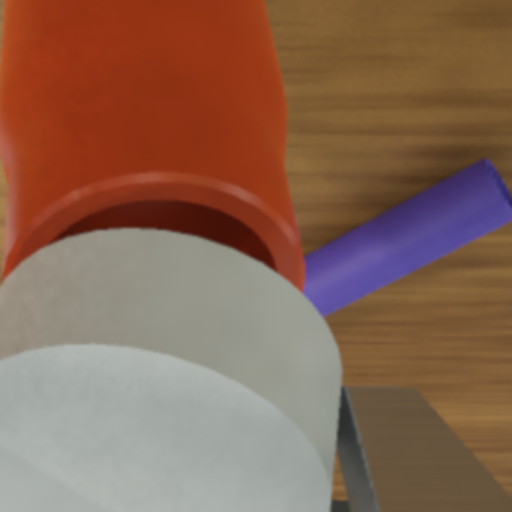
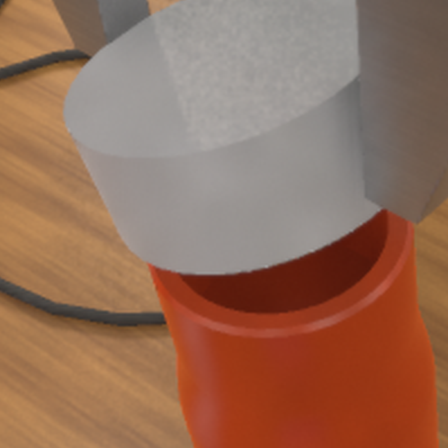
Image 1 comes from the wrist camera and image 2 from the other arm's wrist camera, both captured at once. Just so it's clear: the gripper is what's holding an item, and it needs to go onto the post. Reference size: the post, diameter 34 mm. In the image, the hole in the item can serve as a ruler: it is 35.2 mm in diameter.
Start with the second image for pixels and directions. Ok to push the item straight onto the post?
No. Tilt the item's tail end 8° right and 11° towards the camera, pivoting on its leading end. Then slide it straight on.
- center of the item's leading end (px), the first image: [160, 362]
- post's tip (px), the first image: [153, 293]
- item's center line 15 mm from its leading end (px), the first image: [132, 474]
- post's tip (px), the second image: [278, 229]
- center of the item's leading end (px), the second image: [267, 173]
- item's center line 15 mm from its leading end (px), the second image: [225, 61]
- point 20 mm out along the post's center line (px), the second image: [254, 103]
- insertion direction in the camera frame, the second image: [0.08, 0.59, 0.81]
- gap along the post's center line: 9.9 mm
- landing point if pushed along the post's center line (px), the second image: [278, 232]
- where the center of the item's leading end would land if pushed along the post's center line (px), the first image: [155, 295]
